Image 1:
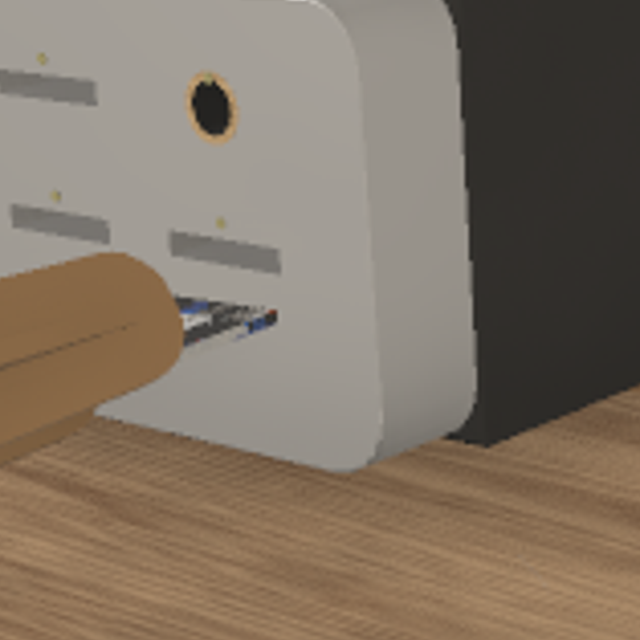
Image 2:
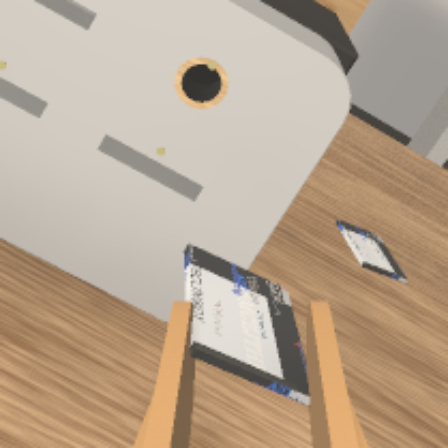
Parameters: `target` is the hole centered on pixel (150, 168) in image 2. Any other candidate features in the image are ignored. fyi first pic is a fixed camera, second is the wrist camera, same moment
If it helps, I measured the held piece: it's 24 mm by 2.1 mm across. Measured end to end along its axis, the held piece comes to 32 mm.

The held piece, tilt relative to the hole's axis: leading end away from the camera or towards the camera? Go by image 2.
towards
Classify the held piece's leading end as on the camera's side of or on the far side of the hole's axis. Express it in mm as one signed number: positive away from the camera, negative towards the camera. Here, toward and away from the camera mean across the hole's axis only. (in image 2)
8.4
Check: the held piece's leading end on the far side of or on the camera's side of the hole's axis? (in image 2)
far side
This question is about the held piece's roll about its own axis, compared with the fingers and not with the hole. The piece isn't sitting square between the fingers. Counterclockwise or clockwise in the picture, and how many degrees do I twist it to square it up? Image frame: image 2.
Counterclockwise, 31°
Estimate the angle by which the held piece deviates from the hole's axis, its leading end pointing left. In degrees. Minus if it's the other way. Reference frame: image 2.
7
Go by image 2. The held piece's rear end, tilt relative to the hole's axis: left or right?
right
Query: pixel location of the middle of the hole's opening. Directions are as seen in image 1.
(223, 252)
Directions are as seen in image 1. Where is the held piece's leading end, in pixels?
(216, 307)
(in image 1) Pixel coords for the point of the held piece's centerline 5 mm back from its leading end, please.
(196, 315)
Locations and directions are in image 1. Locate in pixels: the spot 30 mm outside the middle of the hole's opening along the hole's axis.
(90, 295)
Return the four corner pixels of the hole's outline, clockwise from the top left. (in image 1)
(168, 230), (279, 248), (281, 275), (170, 255)
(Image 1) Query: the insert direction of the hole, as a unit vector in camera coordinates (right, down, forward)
[0.74, -0.28, 0.62]
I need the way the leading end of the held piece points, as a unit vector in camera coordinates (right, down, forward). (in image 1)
[0.65, -0.29, 0.70]
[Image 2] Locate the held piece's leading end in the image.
(236, 269)
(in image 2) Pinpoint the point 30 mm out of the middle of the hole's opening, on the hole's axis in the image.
(131, 228)
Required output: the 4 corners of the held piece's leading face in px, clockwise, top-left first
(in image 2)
(188, 242), (287, 288), (281, 295), (183, 250)
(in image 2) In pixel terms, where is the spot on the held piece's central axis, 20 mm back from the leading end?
(245, 331)
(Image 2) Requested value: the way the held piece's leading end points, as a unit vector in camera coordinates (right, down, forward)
[-0.11, -0.29, 0.95]
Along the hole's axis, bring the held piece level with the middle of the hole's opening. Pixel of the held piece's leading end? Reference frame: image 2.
(238, 214)
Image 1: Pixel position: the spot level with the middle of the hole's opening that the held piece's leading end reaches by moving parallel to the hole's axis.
(327, 269)
